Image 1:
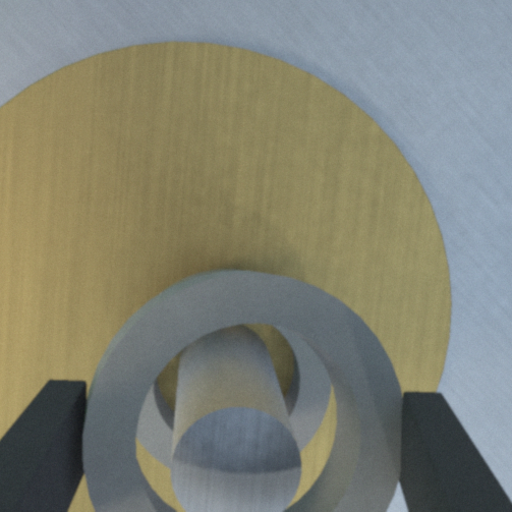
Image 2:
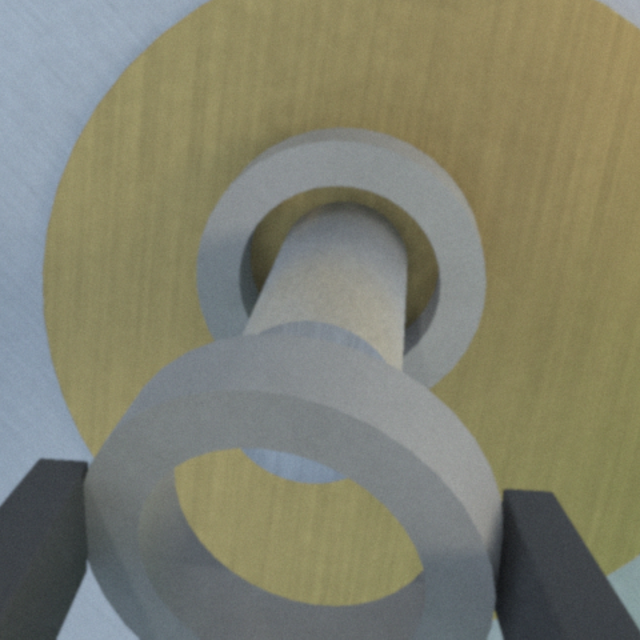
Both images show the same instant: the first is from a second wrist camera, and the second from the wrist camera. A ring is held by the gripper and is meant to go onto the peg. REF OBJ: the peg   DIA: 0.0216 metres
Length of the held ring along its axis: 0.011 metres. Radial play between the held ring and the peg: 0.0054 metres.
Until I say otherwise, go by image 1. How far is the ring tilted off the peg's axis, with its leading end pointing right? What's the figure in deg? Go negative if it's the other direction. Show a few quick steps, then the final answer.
Leading end at (237, 420)
10 mm back along its center line: (250, 436)
If it were straight, that would be at (240, 447)
The difference has a component of 10.7 px right
At about 7.0 px/mm, that's 10.7 / 7.0 = 1.5 mm
Its rear end leans asin(1.5 / 10) = 9° that way, so its leading end points left
=> -9
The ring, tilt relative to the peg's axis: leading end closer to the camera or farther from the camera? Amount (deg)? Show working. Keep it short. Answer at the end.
Leading end at (237, 420)
10 mm back along its center line: (250, 436)
If it were straight, that would be at (240, 447)
The difference has a component of 9.0 px closer to the camera
At about 6.67 px/mm, that's 9.0 / 6.67 = 1.3 mm
Its rear end leans asin(1.3 / 10) = 7° that way, so its leading end points farther from the camera
=> 7° farther
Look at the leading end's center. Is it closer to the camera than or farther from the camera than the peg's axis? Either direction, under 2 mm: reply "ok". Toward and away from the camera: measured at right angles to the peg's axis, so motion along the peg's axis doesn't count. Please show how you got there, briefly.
Image 1: leading end at (237, 420), peg at (236, 470)
Image 2: leading end at (303, 502), peg at (309, 404)
Let g be the gap along the axis, d the offset away from image 1's camera, and s the offset to the right in image 1
s ≈ 1.1 mm
In image 1 it looks -7.3 mm out along the axis: 0.43 g + 0.9 d - 0.01 s = -7.3
In image 2 it looks 11.4 mm out along the axis: 0.46 g - 0.85 d + 0.25 s = 11.4
Solving: g = 4.9 mm, d = -10.4 mm
=> closer
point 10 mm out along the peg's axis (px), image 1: (239, 500)
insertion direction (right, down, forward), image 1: [-0.08, -0.12, 0.99]
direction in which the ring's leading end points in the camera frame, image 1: [-0.21, 0.03, 0.98]
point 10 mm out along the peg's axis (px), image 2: (300, 445)
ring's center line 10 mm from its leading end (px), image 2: (280, 562)
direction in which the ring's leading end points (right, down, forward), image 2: [0.25, -0.44, 0.86]
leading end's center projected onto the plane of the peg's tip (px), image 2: (307, 481)
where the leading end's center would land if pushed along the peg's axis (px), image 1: (235, 408)
